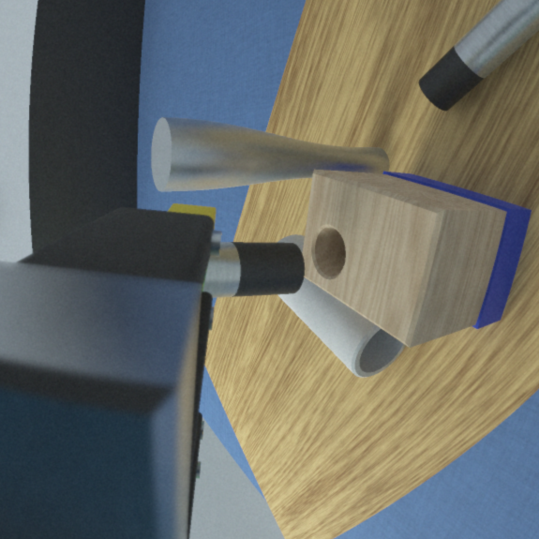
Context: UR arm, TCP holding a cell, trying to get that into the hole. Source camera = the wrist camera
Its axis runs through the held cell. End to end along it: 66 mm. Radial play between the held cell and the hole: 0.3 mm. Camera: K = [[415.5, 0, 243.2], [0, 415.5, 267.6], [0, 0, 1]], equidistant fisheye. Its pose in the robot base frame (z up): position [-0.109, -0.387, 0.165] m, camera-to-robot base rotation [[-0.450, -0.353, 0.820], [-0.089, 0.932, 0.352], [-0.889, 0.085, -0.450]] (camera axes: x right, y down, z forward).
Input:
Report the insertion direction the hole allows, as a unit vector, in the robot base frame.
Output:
[0.00, 0.00, -1.00]
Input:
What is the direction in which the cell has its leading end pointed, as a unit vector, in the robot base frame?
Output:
[-0.07, 0.05, -1.00]
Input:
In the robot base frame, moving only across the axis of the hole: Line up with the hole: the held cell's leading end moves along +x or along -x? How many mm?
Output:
+x, 1.1 mm
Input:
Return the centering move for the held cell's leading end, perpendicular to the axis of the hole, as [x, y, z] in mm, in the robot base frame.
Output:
[1.1, -4.6, 0.0]
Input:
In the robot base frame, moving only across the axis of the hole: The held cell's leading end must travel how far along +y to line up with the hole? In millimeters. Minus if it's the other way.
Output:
-4.6
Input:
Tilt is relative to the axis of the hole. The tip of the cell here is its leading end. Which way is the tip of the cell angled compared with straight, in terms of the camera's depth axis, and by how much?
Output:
Toward the camera, 3°
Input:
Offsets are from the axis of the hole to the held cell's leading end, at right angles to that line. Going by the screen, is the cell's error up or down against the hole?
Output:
The error is down on the screen.
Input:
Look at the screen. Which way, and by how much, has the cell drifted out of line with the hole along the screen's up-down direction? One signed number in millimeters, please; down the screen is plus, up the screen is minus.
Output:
+4.7 mm
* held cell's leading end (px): (291, 268)
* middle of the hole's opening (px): (327, 252)
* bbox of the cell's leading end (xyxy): [279, 242, 305, 293]
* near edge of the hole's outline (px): (343, 250)
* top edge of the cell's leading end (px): (291, 242)
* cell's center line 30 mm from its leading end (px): (212, 269)
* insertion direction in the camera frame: [0.89, -0.09, 0.45]
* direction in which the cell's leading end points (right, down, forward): [0.91, -0.02, 0.41]
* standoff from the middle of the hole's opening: 16.3 mm
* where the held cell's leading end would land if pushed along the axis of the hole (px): (327, 264)
